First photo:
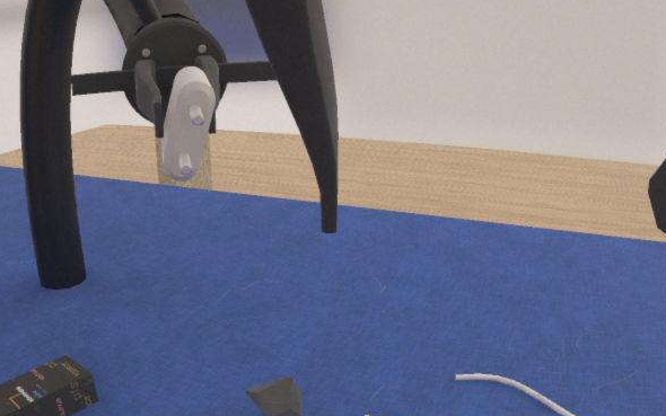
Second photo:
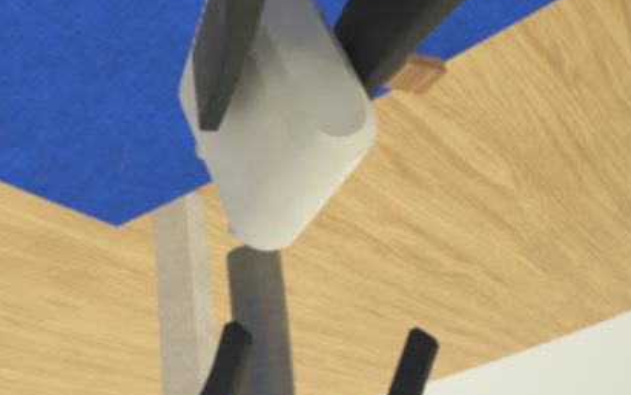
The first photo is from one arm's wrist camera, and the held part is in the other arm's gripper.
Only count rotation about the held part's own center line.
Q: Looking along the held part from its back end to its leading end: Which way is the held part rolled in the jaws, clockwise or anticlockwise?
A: anticlockwise
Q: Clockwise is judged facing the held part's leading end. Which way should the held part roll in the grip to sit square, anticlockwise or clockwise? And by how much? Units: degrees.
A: anticlockwise, 16 degrees
